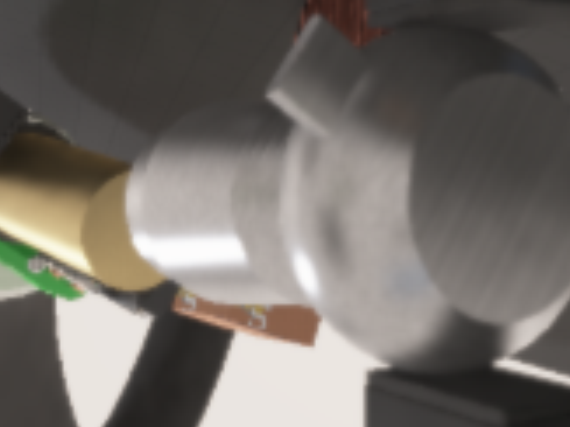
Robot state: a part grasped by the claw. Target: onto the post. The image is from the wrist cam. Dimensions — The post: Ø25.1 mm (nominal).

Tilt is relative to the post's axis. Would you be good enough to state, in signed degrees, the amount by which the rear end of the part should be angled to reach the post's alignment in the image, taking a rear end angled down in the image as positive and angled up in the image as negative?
+8°

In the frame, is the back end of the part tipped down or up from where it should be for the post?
up

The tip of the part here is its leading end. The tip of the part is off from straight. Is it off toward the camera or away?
away

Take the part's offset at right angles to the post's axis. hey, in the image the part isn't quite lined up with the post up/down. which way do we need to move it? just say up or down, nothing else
down
